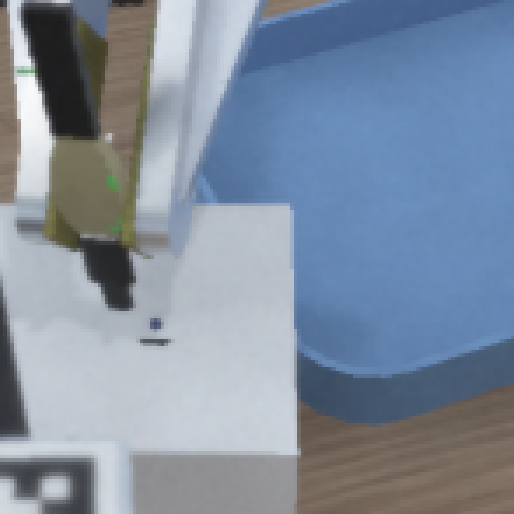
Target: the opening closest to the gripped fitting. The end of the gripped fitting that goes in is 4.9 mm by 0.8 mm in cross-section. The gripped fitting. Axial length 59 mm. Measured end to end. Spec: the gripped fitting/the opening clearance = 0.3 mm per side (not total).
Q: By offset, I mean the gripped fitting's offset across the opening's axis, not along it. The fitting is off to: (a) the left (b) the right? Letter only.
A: a
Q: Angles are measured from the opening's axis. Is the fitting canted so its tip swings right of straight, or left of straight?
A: Right
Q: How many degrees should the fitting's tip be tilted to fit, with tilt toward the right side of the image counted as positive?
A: -5°
